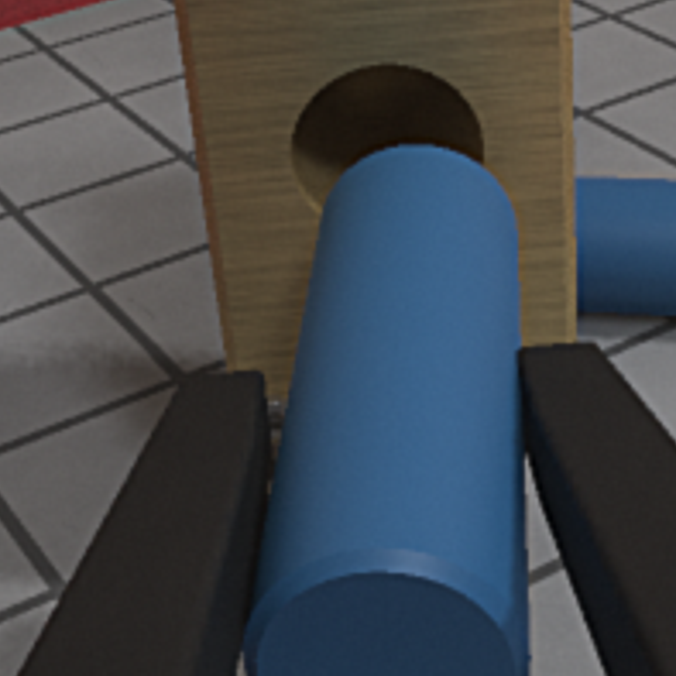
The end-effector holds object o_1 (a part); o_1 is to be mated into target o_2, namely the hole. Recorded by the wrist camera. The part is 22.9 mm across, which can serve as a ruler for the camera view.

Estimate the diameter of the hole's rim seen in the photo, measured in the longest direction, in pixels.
194
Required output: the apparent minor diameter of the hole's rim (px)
173
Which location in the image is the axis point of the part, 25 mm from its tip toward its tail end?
(410, 342)
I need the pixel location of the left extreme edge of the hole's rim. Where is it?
(291, 165)
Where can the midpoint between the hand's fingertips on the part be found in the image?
(393, 405)
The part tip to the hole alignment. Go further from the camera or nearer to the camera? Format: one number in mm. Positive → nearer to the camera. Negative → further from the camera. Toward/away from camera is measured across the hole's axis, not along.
+5.2
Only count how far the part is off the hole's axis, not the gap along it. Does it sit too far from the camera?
Yes.
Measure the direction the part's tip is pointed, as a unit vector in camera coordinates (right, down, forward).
[0.05, -0.50, 0.86]
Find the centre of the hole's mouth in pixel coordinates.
(387, 154)
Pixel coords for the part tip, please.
(418, 230)
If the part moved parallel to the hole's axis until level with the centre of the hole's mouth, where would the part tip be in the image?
(413, 189)
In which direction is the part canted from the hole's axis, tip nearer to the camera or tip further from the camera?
further
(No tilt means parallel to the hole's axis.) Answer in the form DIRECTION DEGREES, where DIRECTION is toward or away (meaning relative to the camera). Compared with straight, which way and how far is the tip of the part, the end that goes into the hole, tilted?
away 2
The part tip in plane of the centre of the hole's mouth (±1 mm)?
no
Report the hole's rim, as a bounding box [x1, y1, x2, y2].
[290, 64, 483, 238]
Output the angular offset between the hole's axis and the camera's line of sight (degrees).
26
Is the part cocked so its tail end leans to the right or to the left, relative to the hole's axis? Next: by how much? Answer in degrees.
5 deg left
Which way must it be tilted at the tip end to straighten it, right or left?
left
